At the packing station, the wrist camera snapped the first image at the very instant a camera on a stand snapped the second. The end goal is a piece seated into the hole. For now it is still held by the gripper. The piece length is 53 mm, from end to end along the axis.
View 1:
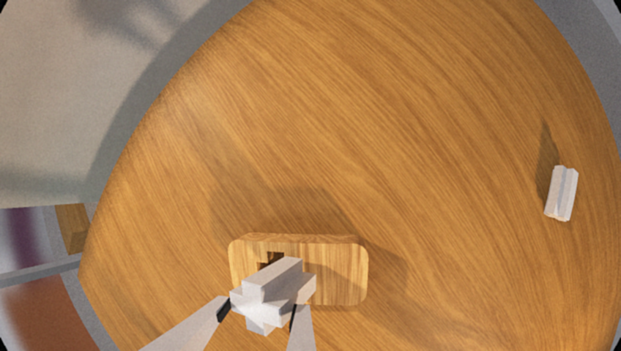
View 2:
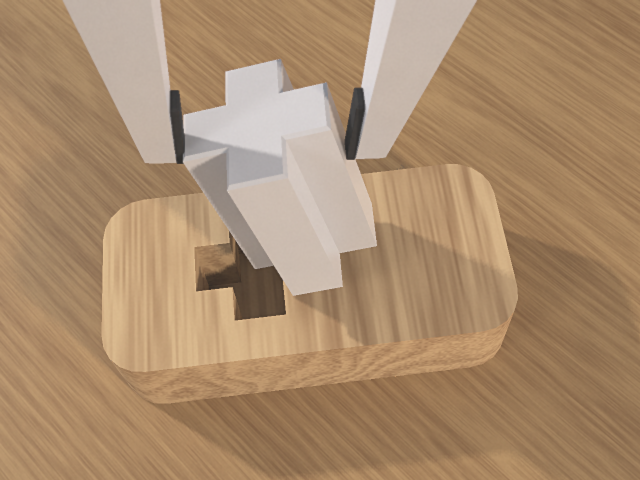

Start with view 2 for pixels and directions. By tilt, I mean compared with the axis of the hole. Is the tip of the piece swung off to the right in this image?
Yes.
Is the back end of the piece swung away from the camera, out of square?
Yes
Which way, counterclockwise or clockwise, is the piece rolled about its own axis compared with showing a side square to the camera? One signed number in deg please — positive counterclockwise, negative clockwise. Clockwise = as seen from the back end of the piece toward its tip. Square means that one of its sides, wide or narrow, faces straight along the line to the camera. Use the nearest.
-19
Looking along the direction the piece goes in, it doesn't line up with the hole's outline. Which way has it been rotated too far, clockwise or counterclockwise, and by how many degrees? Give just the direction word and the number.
clockwise 2
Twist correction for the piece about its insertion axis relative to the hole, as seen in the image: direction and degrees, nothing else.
counterclockwise 2°
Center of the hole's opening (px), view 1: (276, 271)
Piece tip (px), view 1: (294, 278)
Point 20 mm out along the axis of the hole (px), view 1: (268, 282)
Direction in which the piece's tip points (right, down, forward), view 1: [0.37, 0.06, 0.93]
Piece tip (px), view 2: (314, 237)
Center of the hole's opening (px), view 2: (255, 261)
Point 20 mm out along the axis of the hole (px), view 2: (247, 227)
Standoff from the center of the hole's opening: 9.7 mm
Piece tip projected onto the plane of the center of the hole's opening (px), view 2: (316, 254)
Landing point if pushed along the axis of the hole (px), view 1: (297, 272)
